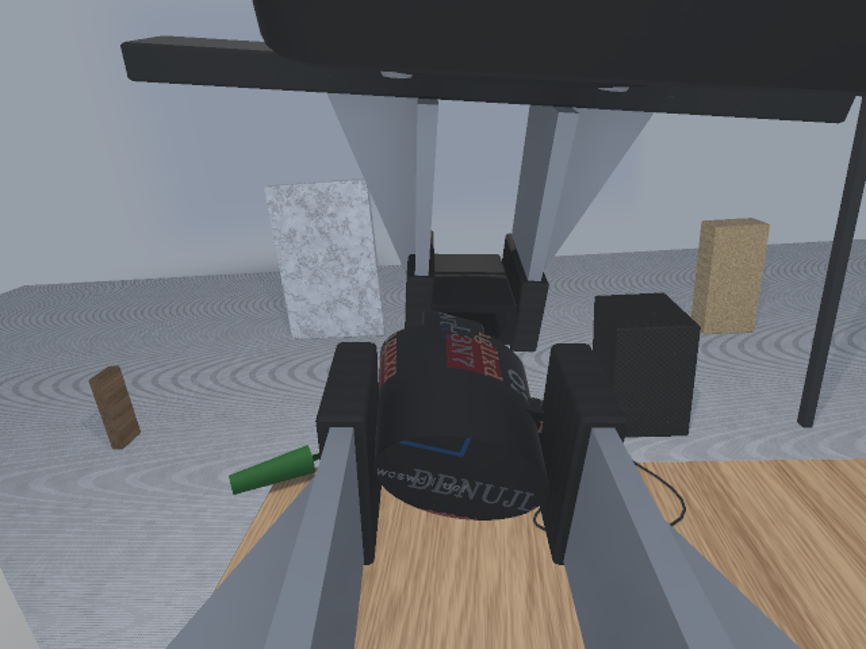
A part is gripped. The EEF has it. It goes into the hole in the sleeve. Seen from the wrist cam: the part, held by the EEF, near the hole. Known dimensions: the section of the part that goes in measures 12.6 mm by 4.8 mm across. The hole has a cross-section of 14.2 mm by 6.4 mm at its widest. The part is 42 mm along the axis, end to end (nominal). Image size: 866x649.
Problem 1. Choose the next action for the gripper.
Roll the part 16 deg counterclockwise, as seen from its rear end. Move the part 4.8 mm right and 2.4 mm away from the camera. Then guide it straight in.
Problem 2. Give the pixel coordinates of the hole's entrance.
(474,326)
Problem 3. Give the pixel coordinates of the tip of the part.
(450,325)
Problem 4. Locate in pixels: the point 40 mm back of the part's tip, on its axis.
(462,470)
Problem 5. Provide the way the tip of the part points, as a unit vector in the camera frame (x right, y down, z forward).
[-0.01, -0.49, 0.87]
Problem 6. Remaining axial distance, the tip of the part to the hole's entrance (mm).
2.8 mm
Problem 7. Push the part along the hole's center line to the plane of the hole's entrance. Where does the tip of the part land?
(449,319)
